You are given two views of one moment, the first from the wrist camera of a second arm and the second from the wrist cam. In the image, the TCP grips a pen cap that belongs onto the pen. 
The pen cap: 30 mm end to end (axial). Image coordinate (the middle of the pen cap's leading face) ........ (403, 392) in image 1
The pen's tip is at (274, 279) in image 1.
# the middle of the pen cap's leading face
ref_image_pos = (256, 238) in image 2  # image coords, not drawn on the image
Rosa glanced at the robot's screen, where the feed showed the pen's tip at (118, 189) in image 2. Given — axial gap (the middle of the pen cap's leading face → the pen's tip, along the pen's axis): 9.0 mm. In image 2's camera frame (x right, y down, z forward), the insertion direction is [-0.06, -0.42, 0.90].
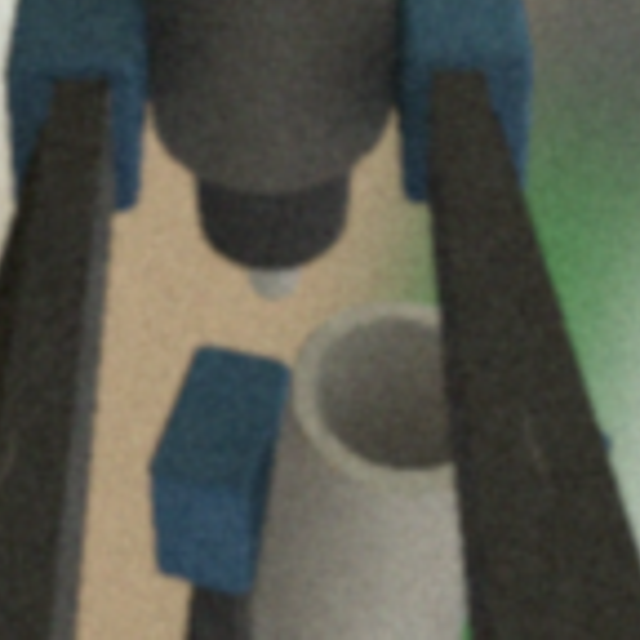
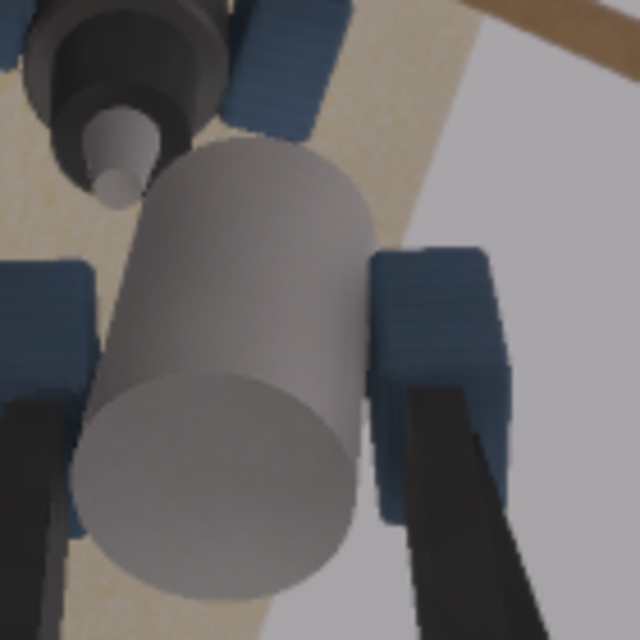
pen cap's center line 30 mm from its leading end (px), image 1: (356, 614)
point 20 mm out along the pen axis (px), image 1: (276, 442)
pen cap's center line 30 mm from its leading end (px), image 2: (213, 489)
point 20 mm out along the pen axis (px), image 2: (108, 337)
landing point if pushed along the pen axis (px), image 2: (254, 176)
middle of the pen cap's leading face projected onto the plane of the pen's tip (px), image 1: (405, 316)
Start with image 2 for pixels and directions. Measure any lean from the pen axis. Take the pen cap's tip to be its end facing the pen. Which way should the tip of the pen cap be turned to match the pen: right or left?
Left
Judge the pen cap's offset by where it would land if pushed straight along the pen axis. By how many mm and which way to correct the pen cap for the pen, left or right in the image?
11 mm left
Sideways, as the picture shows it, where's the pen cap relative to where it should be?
Too far right
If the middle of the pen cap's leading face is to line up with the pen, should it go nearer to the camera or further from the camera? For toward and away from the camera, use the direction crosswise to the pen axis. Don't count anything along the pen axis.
further
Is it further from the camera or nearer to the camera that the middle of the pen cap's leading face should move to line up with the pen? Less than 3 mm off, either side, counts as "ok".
ok
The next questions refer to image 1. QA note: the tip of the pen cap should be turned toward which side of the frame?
Left
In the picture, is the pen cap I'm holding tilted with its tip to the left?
No
